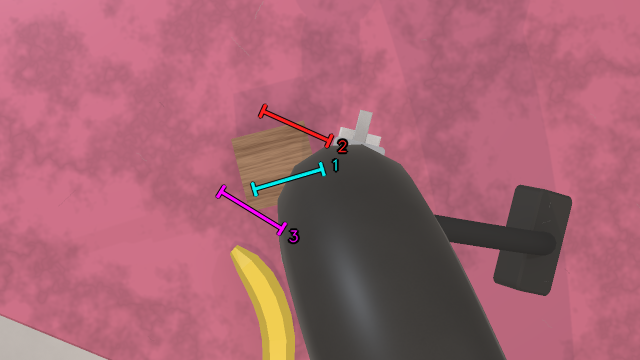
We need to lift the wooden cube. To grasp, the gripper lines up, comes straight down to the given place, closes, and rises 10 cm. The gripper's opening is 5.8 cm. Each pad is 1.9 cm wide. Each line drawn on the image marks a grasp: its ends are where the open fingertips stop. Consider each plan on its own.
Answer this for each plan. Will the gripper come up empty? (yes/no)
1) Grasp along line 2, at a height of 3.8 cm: yes
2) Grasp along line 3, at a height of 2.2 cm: yes
